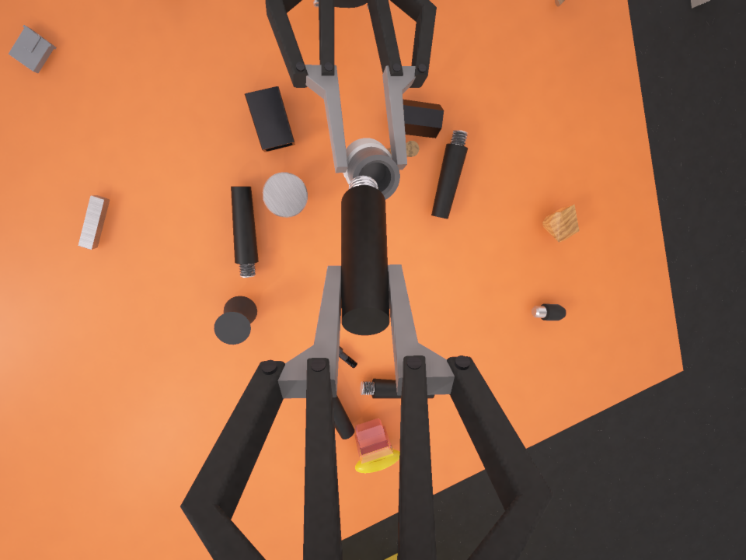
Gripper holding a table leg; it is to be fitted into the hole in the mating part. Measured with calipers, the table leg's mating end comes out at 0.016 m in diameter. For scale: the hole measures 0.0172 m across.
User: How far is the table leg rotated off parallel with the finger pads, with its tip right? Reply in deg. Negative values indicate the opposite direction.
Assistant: 0

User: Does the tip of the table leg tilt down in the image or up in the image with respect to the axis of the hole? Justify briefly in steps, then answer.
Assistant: Tip at (363, 187)
50 mm back along its center line: (364, 253)
If it were straight, that would be at (387, 229)
The difference has a component of 23.9 px down in the image
At about 2.03 px/mm, that's 23.9 / 2.03 = 11.8 mm
Its rear end leans asin(11.8 / 50) = 14° that way, so its tip points up in the image
So: Up

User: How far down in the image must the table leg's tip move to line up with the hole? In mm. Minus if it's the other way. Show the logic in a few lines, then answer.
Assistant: Tip at (363, 187), hole at (376, 179)
Gap along the axis ≈ 2.8 mm
Pushed straight in, it lands at (362, 185)
Its miss has a component of 5.1 px down in the image
Scale that way ≈ 1.8 px/mm
Offset = 5.1 / 1.8 = 2.8 mm
So: -2.8
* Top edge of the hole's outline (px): (376, 163)
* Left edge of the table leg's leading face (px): (349, 187)
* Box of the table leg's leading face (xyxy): [349, 175, 376, 198]
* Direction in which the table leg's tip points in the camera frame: [-0.03, -0.75, 0.67]
